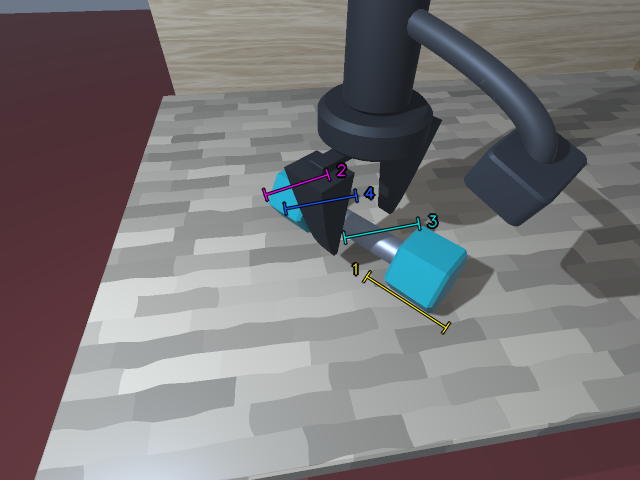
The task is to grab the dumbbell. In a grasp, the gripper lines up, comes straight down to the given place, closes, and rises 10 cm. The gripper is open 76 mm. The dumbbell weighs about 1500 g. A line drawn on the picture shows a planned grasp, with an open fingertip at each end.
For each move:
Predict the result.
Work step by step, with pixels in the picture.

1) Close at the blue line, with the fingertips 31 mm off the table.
Open fingertips: [285, 208] and [356, 195]
Way in: a finger hits the dumbbell at [282, 194].
Answer: A finger hits the dumbbell on the way in.
